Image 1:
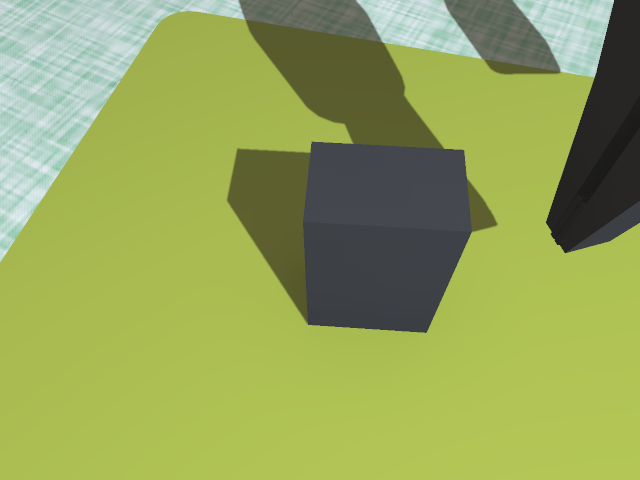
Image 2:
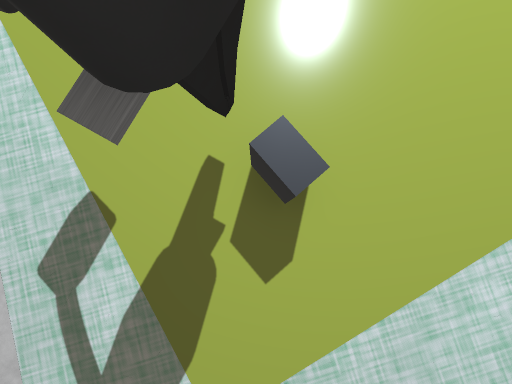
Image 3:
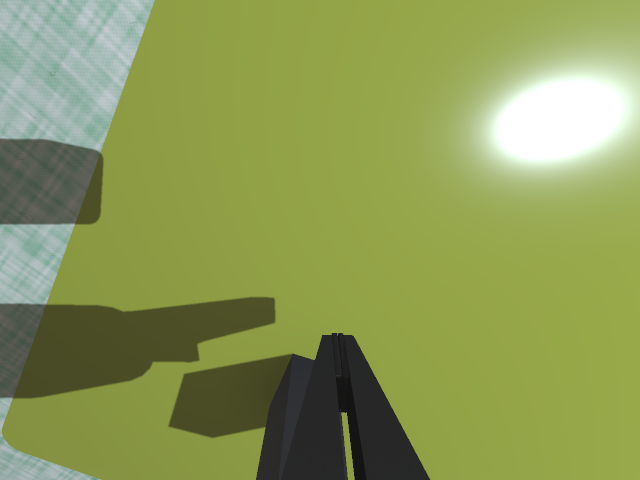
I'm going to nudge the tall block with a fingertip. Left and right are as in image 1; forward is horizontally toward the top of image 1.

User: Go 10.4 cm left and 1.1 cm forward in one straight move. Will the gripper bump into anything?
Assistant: Yes
